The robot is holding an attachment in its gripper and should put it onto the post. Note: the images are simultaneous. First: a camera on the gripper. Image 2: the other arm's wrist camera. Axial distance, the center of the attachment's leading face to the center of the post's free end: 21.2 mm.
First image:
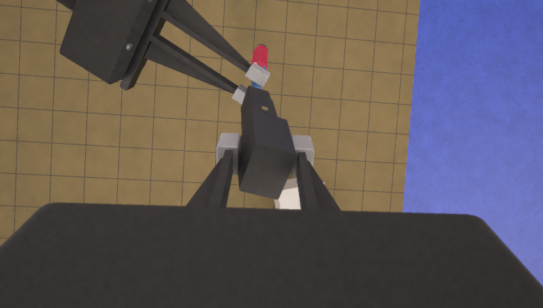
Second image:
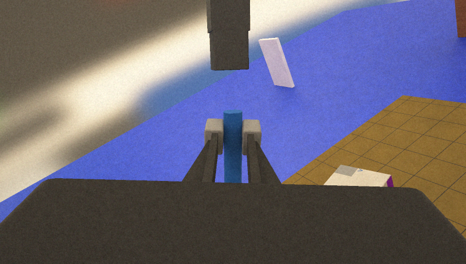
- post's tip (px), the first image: [255, 93]
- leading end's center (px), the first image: [254, 100]
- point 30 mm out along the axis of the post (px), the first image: [253, 107]
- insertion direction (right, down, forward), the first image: [0.00, -0.43, 0.90]
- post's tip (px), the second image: [232, 111]
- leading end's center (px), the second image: [229, 69]
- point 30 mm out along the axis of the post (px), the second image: [232, 50]
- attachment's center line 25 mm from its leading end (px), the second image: [227, 15]
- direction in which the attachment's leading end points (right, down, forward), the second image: [0.03, 0.97, 0.22]
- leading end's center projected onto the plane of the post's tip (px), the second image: [229, 111]
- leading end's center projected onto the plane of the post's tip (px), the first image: [256, 91]
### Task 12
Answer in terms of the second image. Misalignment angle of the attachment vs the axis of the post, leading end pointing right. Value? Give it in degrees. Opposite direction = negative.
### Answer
1
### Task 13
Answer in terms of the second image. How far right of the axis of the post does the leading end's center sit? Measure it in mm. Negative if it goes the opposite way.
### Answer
-2
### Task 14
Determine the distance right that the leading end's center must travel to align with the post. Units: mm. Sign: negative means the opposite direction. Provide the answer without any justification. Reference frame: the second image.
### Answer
2
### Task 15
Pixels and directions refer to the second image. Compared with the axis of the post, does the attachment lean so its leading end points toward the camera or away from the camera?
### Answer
toward
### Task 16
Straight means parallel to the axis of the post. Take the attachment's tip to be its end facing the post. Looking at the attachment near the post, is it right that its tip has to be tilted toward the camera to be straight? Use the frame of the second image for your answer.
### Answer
No
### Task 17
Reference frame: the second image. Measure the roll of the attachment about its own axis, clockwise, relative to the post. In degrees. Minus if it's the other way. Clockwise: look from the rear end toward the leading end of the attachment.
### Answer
1
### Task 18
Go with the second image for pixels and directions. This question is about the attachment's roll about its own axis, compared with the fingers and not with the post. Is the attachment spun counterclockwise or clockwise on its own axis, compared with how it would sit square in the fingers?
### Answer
clockwise
